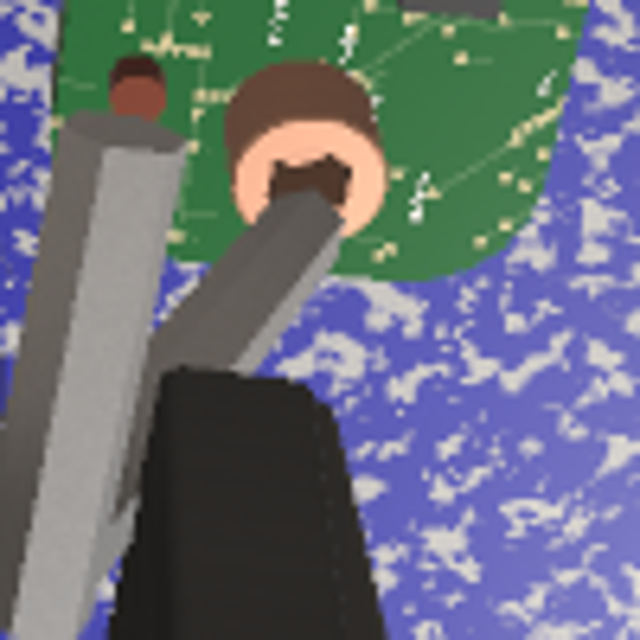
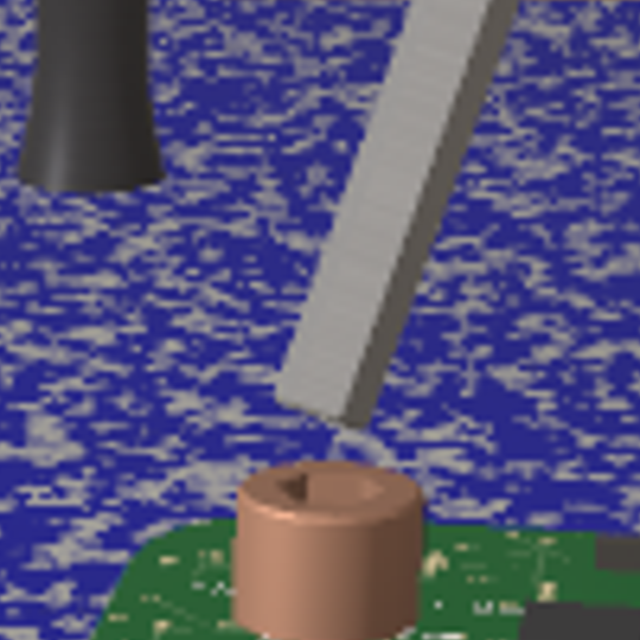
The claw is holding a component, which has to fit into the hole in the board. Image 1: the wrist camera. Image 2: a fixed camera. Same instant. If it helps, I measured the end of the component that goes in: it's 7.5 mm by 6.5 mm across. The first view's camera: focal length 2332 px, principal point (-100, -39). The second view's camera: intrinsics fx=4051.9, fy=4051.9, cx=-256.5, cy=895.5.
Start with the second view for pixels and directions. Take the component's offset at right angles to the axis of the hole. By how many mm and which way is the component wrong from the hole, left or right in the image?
1.1 mm left
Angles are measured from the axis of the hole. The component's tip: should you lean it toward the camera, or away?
away
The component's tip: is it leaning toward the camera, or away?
toward
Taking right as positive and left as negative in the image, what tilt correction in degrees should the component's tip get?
18°
